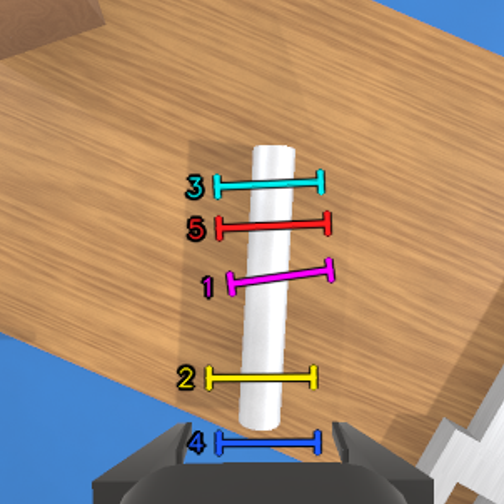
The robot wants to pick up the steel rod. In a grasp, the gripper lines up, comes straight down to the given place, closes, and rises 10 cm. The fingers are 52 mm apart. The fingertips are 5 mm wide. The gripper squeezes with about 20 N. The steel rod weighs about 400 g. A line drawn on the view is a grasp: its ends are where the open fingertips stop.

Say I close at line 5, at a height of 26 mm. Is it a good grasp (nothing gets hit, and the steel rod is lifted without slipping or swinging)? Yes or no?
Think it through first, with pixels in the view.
Open fingertips: [219, 228] and [327, 223]
Way in: clear.
Between the pads: nothing. They close 4 mm short of it.
Answer: No
